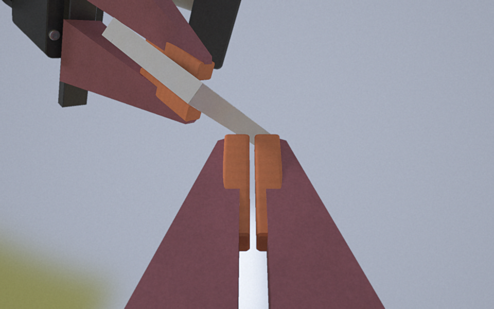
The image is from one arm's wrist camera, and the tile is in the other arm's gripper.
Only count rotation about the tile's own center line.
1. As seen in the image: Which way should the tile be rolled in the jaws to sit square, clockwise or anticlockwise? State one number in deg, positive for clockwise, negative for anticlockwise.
-30.4
